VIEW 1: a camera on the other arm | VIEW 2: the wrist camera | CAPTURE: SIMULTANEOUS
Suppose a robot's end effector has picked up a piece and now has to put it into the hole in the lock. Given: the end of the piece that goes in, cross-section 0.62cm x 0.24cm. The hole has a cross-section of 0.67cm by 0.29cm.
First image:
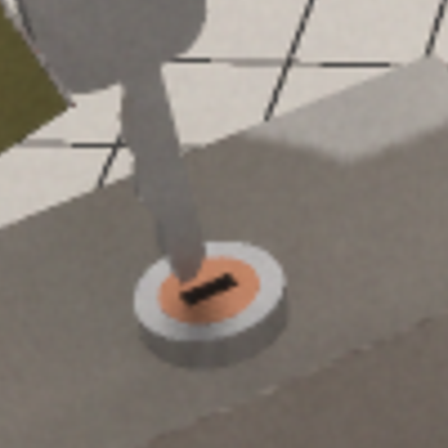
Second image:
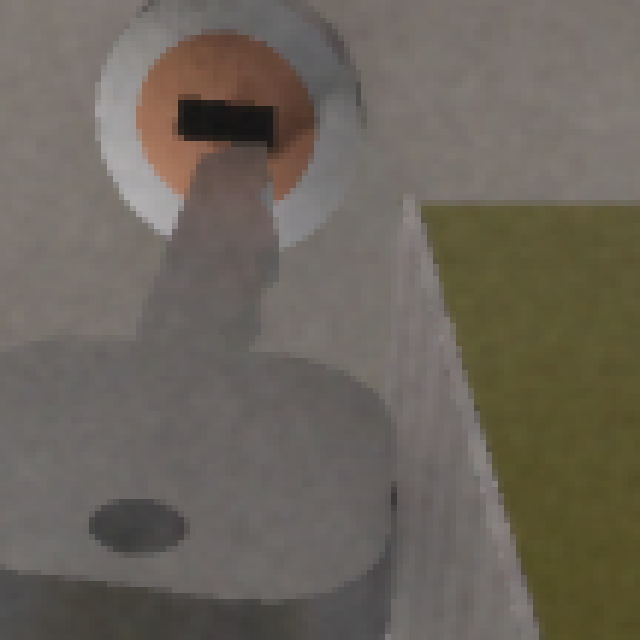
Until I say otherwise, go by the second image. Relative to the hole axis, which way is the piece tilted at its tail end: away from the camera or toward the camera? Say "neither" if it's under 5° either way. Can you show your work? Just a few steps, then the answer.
Tip at (252, 161)
50 mm back along its center line: (121, 624)
If it were straight, that would be at (115, 589)
The difference has a component of 29.4 px away from the camera
At about 25.61 px/mm, that's 29.4 / 25.61 = 1.1 mm
Its tail end leans asin(1.1 / 50) = 1° that way, so its tip points toward the camera
=> neither
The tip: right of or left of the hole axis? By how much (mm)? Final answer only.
Right, 2.5 mm
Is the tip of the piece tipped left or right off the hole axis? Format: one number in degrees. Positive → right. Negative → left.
-1
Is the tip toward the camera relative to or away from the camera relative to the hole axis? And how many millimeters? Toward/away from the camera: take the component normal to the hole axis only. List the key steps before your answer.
The second image: tip at (252, 161), hole at (225, 122)
The first image: tip at (184, 277), hole at (208, 290)
Let g be the gap along the axis, d the offset away from the second image's camera, and s the offset to the right in the second image
s ≈ 2.5 mm
In the second image it looks 1.6 mm out along the axis: 0.32 g + 0.95 d - 0.03 s = 1.6
In the first image it looks 2.1 mm out along the axis: 0.77 g + 0.64 d + 0.02 s = 2.1
Solving: g = 1.7 mm, d = 1.2 mm
=> Away, 1.2 mm
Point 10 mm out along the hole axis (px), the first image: (193, 226)
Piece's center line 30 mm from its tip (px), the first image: (130, 71)
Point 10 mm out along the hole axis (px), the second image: (206, 171)
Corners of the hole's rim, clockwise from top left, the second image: (177, 95), (276, 106), (274, 149), (175, 138)
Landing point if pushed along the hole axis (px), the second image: (254, 152)
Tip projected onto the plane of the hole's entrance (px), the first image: (187, 288)
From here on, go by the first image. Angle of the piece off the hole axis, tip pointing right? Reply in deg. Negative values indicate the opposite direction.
1
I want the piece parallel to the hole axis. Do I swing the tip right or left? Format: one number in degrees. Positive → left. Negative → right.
1
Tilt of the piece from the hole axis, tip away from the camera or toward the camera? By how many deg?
Toward, 1°
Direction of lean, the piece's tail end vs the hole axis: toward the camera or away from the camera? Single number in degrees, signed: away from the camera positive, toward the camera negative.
1
